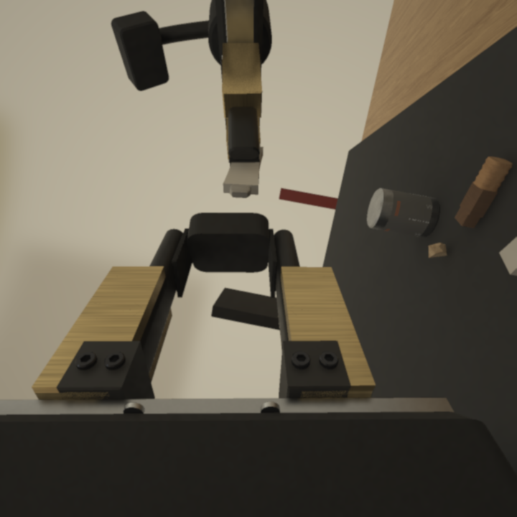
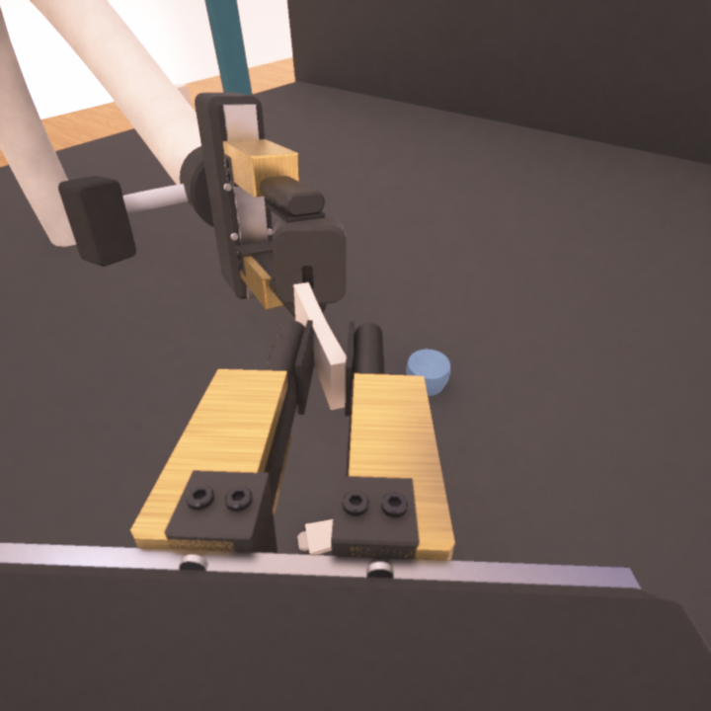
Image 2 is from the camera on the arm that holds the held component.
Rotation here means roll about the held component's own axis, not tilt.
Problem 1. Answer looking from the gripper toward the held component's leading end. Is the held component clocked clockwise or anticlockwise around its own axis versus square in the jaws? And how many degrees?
1° clockwise
